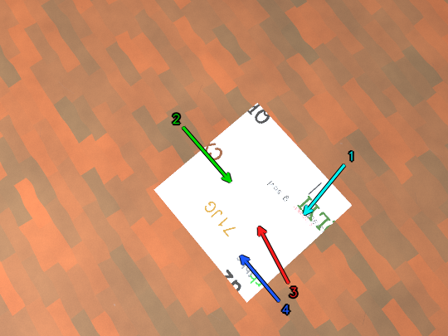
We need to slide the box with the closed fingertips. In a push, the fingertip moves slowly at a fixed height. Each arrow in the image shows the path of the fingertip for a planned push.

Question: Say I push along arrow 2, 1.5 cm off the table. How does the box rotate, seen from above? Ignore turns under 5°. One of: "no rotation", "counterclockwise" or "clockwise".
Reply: no rotation
